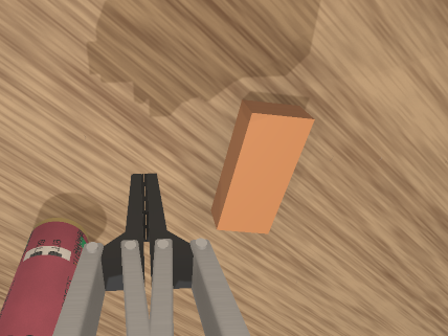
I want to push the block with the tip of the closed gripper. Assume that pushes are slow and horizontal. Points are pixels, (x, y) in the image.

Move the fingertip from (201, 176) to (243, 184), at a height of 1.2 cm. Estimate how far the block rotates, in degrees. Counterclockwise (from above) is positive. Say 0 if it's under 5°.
18
